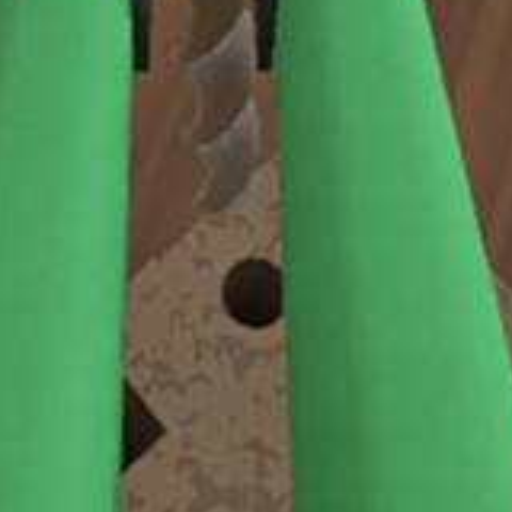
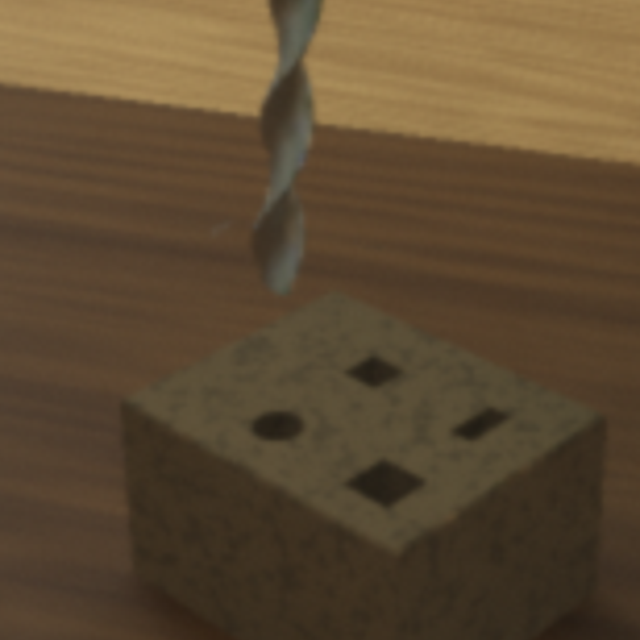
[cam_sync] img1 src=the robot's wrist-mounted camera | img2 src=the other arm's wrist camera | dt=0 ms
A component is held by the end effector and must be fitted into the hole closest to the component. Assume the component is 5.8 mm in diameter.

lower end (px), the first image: (224, 194)
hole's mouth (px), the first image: (255, 292)
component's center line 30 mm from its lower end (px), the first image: (213, 36)
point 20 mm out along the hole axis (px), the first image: (262, 197)
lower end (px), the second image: (274, 281)
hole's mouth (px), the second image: (278, 426)
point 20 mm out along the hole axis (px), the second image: (273, 272)
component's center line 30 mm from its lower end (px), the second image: (293, 26)
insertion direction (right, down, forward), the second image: [0.00, 0.89, 0.46]
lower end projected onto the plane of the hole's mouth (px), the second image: (279, 441)
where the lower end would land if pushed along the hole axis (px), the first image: (221, 292)
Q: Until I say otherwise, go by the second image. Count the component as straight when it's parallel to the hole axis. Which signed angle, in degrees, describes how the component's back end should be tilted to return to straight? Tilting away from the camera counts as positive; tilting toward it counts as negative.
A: +2°
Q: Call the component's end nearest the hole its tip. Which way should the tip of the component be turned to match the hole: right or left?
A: Right
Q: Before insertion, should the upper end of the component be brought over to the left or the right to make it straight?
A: left
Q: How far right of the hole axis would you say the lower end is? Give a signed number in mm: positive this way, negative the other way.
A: +0.1
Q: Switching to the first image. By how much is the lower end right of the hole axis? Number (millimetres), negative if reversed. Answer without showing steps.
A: -3.1
